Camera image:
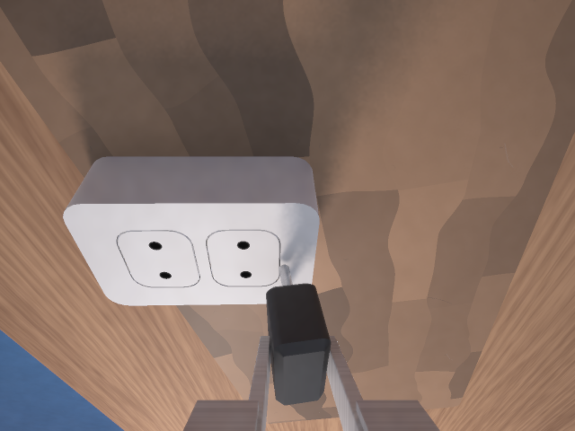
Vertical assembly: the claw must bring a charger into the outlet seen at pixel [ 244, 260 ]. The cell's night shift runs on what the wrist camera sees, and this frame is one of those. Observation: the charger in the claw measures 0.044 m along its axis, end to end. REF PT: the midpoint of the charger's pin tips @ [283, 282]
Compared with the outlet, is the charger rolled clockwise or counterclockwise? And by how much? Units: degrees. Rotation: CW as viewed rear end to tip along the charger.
Counterclockwise, 1°
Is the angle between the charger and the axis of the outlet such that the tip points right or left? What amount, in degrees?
Left, 6°
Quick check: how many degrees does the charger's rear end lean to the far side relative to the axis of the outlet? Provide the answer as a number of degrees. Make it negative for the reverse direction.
-5
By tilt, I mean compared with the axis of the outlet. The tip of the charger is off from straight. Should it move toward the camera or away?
toward
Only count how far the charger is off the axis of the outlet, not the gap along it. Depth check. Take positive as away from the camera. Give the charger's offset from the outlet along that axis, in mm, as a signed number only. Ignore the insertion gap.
+12
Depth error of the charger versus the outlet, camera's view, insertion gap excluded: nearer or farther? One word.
farther
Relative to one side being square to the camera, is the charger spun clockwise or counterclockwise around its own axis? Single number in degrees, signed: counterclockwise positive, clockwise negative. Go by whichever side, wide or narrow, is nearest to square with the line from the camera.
-7
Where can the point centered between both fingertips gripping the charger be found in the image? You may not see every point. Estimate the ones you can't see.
[297, 350]
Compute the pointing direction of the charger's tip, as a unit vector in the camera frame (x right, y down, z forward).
[-0.14, -0.63, 0.77]
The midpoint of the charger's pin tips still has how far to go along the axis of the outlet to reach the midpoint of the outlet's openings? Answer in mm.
2 mm
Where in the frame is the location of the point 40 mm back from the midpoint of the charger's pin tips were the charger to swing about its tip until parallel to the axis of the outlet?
[287, 374]
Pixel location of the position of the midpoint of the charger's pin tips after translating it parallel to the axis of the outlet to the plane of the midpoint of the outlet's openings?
[283, 277]
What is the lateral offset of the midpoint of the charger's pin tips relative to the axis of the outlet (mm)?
20 mm
